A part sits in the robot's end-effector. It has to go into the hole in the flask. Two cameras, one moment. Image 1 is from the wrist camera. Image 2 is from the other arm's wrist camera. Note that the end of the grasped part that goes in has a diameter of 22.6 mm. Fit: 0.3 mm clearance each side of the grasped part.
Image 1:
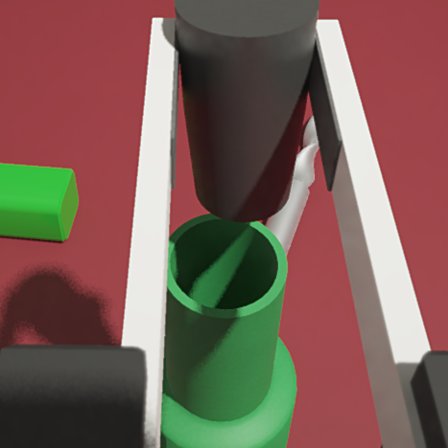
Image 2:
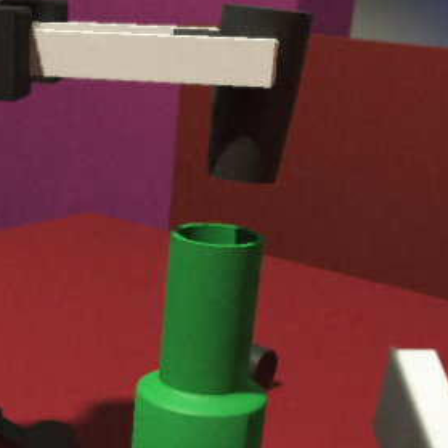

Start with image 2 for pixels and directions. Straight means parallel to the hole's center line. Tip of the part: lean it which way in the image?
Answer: Right
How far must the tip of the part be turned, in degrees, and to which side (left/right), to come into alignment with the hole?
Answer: 3.0 degrees, right
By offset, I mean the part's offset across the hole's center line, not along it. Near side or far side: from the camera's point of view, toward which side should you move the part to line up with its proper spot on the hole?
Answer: Far side
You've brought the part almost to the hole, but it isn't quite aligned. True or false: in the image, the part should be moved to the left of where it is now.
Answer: True
